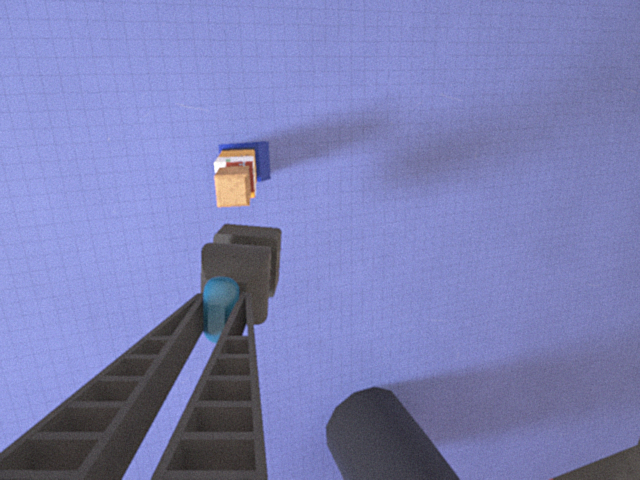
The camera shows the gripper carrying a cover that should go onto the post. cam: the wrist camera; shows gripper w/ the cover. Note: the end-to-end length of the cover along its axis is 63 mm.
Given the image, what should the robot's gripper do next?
Tilt the cover's back end 8° right, pivoting on its leading end. Roll it 6° counterclockwise, as seen from its back end. Shift the cover 11.8 mm left and 24.8 mm toward the camera. Then slide it straight on.
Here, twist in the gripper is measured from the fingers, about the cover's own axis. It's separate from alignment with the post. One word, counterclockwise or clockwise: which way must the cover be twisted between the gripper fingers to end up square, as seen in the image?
counterclockwise
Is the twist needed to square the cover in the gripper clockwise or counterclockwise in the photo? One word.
counterclockwise
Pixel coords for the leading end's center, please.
(251,253)
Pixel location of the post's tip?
(232,191)
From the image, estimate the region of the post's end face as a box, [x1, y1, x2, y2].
[217, 178, 246, 205]
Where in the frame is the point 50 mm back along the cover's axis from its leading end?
(225,302)
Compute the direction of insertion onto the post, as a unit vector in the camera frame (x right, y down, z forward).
[-0.12, -0.32, 0.94]
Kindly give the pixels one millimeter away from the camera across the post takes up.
2.3
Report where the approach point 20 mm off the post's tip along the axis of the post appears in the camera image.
(228,203)
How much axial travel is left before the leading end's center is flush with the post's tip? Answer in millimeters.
Hard to tell when looking along the axis: probably 0 to 9 mm. A look from the side would help.
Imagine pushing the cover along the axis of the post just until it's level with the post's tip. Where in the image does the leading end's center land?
(251,250)
